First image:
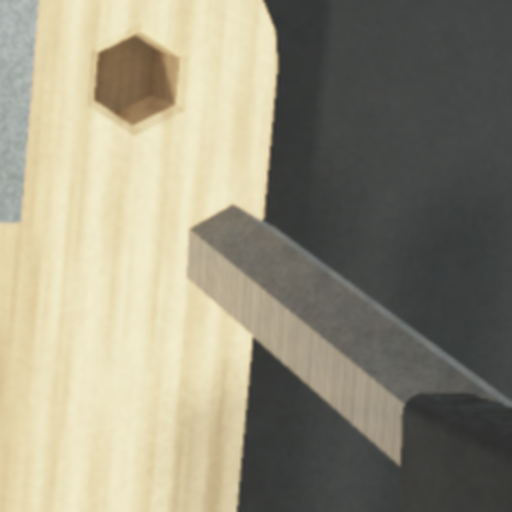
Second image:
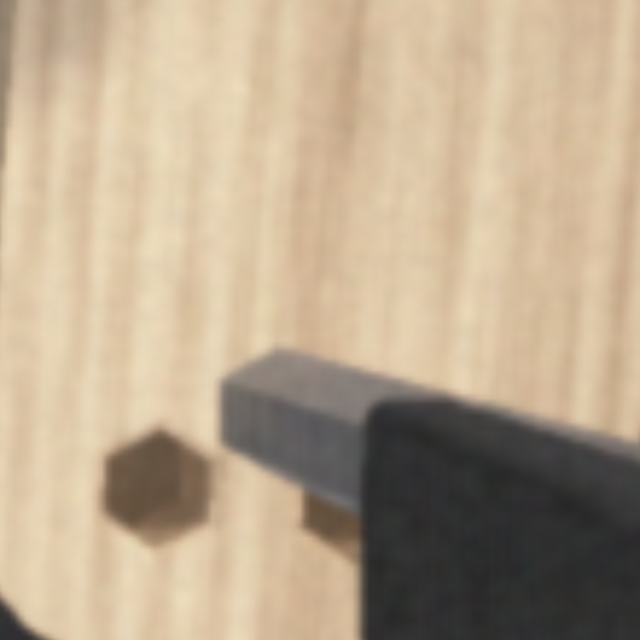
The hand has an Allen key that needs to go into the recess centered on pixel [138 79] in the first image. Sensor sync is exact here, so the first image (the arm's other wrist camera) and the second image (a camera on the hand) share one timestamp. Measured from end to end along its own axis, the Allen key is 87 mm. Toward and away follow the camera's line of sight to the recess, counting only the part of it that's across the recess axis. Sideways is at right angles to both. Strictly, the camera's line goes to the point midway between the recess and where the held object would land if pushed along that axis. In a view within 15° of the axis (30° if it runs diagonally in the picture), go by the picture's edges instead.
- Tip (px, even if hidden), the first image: (228, 250)
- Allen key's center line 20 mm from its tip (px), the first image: (309, 316)
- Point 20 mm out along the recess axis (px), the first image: (194, 100)
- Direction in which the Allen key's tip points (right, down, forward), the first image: [-0.06, -0.21, 0.98]
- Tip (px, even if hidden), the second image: (275, 411)
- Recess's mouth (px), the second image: (159, 491)
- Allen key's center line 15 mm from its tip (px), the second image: (333, 431)
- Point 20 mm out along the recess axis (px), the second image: (227, 549)
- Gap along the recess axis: 31.7 mm
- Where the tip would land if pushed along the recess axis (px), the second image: (161, 336)
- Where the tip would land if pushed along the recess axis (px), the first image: (136, 198)
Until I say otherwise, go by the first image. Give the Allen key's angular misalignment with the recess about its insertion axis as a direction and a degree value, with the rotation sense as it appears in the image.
anticlockwise 3.4 deg
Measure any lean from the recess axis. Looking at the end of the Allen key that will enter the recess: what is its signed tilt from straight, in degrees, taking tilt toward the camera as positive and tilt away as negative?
4.2°
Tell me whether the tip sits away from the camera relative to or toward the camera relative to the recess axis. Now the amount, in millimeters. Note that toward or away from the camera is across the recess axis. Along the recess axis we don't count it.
Away, 5.0 mm
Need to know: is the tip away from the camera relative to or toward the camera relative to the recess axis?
Away
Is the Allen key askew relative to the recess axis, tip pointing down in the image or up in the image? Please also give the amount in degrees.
Up, 4.0 deg
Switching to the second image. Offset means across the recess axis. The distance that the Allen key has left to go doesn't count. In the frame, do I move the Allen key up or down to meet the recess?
down
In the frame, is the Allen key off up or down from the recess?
up
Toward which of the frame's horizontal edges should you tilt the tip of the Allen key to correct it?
Toward the top edge
